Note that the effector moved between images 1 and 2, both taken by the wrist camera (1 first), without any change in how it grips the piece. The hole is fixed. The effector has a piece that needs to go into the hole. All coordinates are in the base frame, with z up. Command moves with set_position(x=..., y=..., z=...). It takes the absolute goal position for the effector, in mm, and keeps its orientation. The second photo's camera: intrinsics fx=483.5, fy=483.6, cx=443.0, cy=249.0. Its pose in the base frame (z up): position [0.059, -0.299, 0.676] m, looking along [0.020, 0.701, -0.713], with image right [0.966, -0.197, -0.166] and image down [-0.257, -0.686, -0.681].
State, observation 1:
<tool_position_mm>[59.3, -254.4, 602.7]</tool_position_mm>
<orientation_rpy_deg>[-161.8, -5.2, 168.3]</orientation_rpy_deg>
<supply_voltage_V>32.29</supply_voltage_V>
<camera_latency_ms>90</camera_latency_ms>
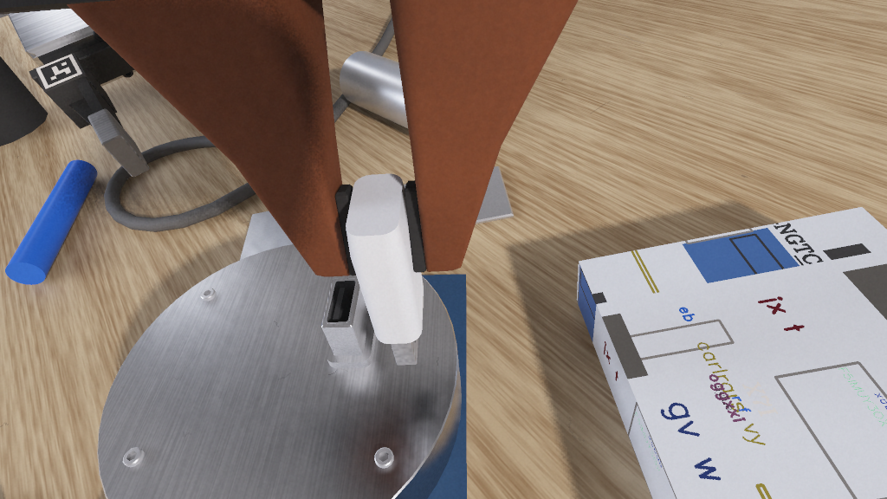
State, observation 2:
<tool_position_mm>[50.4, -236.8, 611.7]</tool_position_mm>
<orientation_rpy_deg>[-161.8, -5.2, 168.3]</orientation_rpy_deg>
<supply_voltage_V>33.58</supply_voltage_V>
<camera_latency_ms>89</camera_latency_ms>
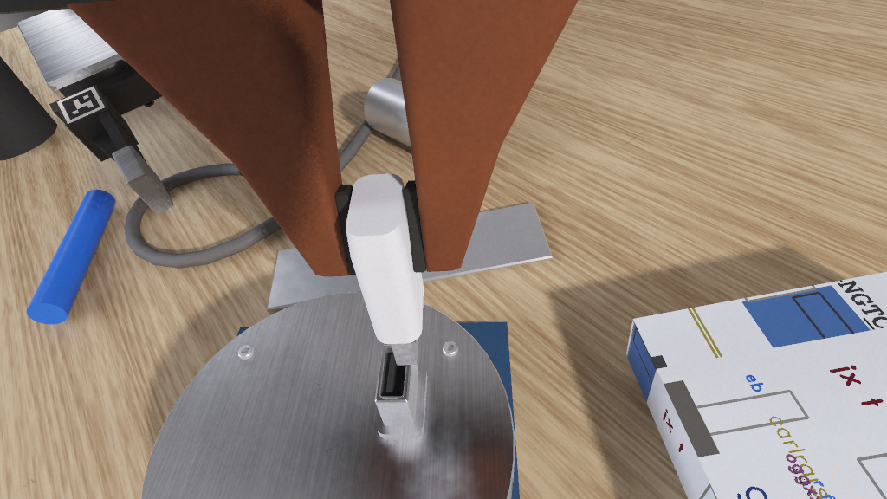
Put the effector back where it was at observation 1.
set_position(x=59.3, y=-254.4, z=602.7)

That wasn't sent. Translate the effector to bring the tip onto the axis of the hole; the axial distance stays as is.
set_position(x=45.7, y=-238.6, z=612.1)

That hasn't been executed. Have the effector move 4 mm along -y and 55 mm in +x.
set_position(x=105.4, y=-240.8, z=611.7)
